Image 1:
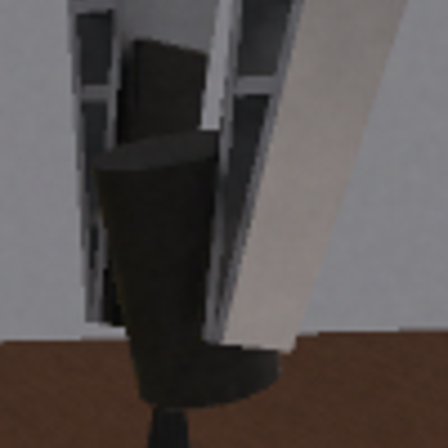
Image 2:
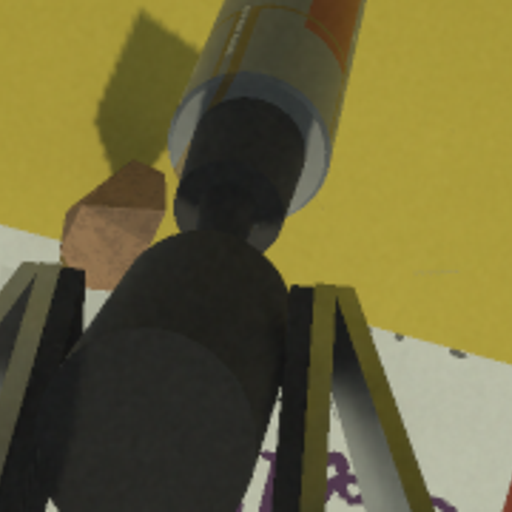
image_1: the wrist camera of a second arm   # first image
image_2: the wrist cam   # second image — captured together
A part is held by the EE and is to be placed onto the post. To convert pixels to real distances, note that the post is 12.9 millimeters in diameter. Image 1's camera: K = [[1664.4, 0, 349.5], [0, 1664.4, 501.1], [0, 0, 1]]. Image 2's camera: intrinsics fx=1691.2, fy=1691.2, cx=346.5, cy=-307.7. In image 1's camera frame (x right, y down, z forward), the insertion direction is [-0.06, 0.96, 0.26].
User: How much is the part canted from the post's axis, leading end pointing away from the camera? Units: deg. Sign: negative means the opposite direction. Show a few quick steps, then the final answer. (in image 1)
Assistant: If it were straight, the part would be seen about 79° from end-on
It's seen about 71° from end-on
Its rear end leans 79 - 71 = 8° toward the camera, so its leading end points away from the camera
Answer: 8

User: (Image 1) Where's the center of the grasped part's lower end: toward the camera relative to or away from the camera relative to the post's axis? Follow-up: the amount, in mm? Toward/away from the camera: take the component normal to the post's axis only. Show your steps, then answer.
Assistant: Image 1: leading end at [210, 383], post at [169, 405]
Image 2: leading end at [203, 323], post at [213, 257]
Let g be the gap along the axis, d the offset away from image 1's camera, and s the offset to the right in image 1
s ≈ 4.9 mm
In image 1 it looks 3.0 mm out along the axis: 0.98 g + 0.21 d = 3.0
In image 2 it looks 1.1 mm across the axis (right is positive): 0.94 d - 0.35 s = 1.1
Solving: g = 2.4 mm, d = 3.0 mm
Answer: away, 3.0 mm

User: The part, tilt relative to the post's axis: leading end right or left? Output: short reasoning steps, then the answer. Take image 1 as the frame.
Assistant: Leading end at [210, 383]
20 mm back along its center line: [181, 228]
If it were straight, that would be at [217, 222]
The difference has a component of 35.5 px left
At about 8.28 px/mm, that's 35.5 / 8.28 = 4.3 mm
Its rear end leans asin(4.3 / 20) = 12° that way, so its leading end points right
Answer: right
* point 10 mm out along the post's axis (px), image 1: [172, 325]
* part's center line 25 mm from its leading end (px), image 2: [155, 420]
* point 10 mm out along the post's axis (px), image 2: [194, 314]
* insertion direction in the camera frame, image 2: [0.10, -0.21, 0.97]
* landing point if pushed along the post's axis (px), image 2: [208, 309]
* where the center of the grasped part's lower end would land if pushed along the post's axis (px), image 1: [209, 401]
